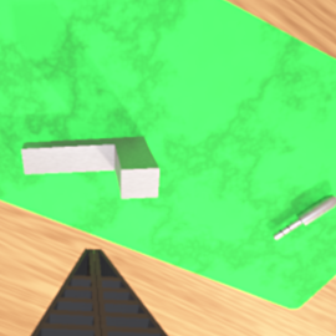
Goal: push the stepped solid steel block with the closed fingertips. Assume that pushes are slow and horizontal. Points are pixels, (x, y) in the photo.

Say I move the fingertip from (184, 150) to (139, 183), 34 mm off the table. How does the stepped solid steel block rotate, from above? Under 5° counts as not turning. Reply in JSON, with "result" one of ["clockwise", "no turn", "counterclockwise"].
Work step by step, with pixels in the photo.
In the photo, it goes mostly left.
The center of mass is at (104, 161). Projected to the push's height, it's at (106, 168).
The push's line passes below the center of mass.
Pushing left, below the center of mass, turns it clockwise.
Answer: {"result": "clockwise"}
